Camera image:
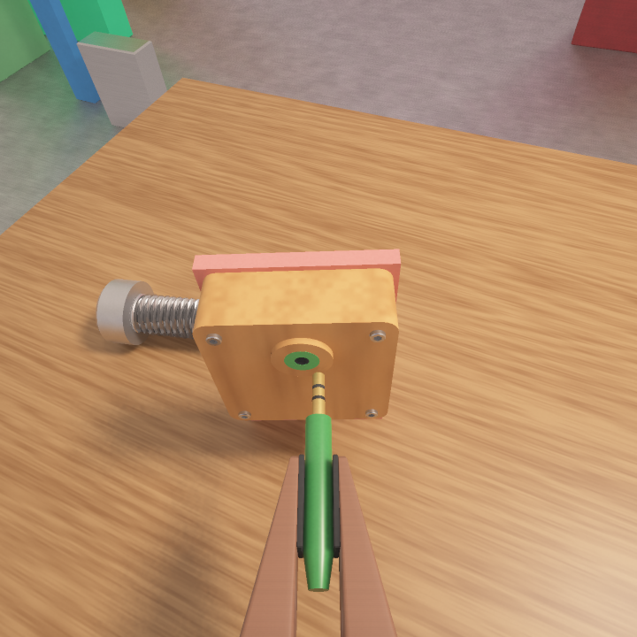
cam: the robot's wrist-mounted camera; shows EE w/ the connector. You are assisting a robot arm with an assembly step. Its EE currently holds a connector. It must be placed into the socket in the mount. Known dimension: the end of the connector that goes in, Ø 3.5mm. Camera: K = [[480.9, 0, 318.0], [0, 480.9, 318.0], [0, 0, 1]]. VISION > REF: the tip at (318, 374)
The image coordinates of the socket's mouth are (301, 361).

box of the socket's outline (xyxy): [294, 357, 309, 364]
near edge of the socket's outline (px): (301, 357)
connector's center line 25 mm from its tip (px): (318, 459)
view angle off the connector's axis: 59 degrees
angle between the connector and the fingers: 0 degrees
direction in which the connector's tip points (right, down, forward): [0.00, -0.79, 0.61]
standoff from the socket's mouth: 1.3 mm
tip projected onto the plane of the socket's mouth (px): (318, 370)
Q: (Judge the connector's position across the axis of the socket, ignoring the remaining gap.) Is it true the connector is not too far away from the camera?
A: No
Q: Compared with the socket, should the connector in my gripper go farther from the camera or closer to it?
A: It should go closer to the camera.
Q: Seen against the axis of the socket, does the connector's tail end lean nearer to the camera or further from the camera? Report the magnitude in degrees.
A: 2 degrees nearer
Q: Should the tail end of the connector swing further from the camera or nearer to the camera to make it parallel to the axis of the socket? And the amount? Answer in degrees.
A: 2 degrees further
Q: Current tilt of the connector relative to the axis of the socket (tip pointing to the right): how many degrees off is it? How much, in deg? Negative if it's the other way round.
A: -1
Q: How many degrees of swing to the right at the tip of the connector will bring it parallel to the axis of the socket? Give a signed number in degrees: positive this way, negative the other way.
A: 1
